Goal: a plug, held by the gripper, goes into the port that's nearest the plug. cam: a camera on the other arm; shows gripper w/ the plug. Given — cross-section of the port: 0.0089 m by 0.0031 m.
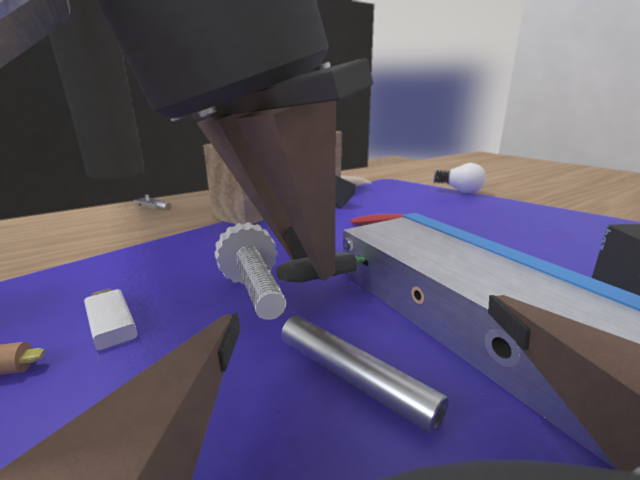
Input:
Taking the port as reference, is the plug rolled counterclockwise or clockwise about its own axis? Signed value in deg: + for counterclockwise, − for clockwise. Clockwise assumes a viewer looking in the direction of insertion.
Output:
15
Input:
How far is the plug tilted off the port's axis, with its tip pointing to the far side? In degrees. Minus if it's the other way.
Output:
6
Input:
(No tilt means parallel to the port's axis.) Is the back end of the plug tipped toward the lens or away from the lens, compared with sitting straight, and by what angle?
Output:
Toward the lens, 6°
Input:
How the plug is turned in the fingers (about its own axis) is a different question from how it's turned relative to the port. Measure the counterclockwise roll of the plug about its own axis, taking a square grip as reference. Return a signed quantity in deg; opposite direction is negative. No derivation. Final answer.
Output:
10
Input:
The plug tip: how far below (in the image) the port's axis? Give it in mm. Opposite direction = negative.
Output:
-1.1
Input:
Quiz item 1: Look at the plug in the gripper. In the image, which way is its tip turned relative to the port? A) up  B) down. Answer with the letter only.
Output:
B
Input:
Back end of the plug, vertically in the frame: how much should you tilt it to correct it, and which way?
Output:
3°, down
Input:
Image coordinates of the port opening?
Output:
(362, 260)
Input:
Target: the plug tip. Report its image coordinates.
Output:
(359, 259)
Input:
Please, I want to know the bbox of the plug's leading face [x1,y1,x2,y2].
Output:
[354, 255, 365, 262]
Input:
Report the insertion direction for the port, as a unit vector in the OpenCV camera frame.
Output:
[0.87, -0.19, 0.45]
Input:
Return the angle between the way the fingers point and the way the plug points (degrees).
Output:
67°
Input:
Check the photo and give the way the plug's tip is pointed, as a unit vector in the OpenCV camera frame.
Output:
[0.83, -0.12, 0.54]
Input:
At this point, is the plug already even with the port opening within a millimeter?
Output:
Yes
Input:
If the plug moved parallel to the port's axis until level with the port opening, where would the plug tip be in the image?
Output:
(361, 258)
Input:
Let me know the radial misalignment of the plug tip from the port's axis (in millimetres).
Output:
1.4 mm
